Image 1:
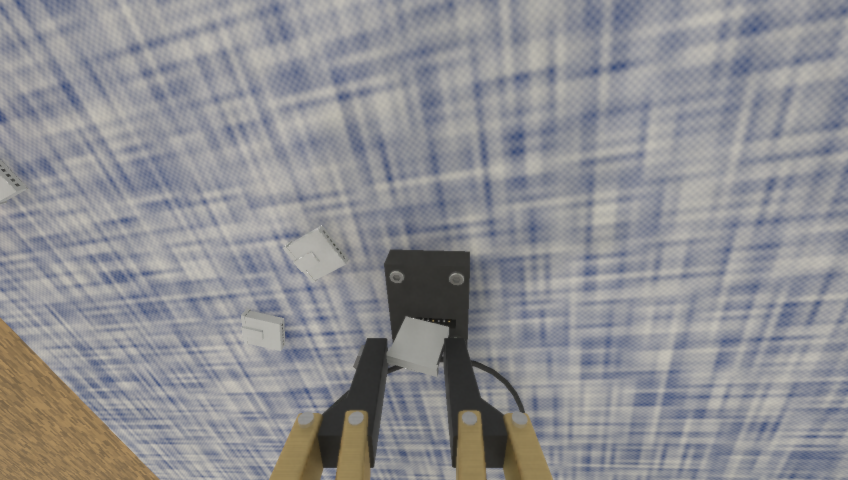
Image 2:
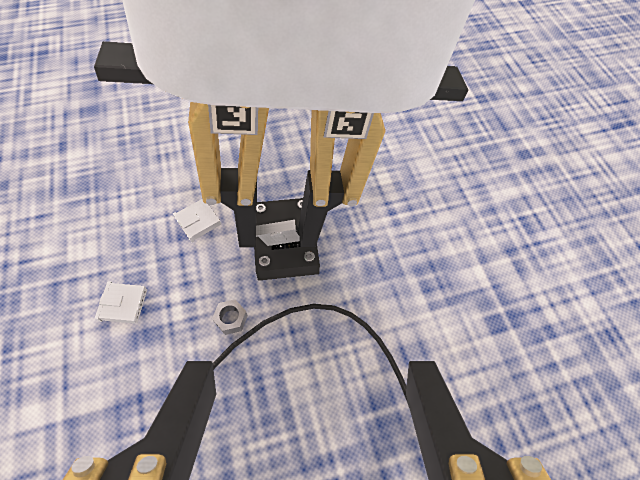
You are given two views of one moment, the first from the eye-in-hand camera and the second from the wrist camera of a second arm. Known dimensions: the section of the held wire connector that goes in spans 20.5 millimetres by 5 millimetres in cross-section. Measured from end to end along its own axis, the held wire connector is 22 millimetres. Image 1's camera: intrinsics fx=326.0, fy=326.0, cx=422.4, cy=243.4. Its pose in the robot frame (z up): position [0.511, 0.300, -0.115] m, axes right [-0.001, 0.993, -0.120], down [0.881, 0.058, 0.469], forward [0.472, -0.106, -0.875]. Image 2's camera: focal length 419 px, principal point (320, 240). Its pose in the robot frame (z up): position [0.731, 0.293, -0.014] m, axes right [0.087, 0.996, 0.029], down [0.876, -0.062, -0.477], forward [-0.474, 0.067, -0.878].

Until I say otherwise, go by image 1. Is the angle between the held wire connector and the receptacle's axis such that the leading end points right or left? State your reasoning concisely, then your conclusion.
Leading end at (427, 324)
20 mm back along its center line: (412, 362)
If it were straight, that would be at (422, 358)
The difference has a component of 9.3 px left
At about 2.47 px/mm, that's 9.3 / 2.47 = 3.8 mm
Its back end leans asin(3.8 / 20) = 11° that way, so its leading end points right
=> right
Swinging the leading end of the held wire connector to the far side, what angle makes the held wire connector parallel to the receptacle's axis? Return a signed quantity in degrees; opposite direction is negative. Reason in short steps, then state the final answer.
If it were straight, the held wire connector would be seen about 42° from end-on
It's seen about 55° from end-on
Its back end leans 55 - 42 = 13° to the far side, so its leading end points to the near side
=> 13
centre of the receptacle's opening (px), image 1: (433, 322)
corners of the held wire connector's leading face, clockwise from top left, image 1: (406, 315), (449, 326), (449, 333), (406, 322)
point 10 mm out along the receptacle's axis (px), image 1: (430, 338)
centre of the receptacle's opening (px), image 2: (289, 244)
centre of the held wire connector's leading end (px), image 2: (284, 239)
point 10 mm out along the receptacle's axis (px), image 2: (288, 235)
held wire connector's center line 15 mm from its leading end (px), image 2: (278, 231)
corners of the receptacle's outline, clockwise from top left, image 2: (270, 241), (306, 238), (307, 246), (271, 250)
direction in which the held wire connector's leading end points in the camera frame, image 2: [0.16, 0.29, 0.94]
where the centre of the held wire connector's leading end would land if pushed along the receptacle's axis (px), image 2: (285, 241)
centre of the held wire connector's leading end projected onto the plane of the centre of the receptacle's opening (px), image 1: (428, 319)
